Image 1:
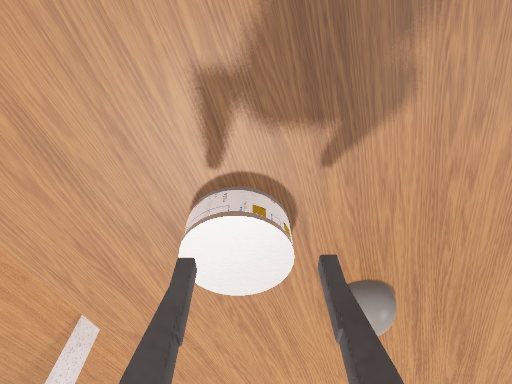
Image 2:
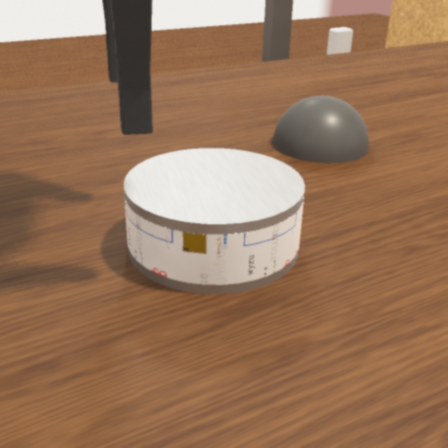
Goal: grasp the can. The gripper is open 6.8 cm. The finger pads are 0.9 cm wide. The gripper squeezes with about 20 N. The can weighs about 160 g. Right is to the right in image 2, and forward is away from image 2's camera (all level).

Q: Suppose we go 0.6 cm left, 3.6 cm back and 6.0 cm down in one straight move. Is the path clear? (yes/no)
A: yes
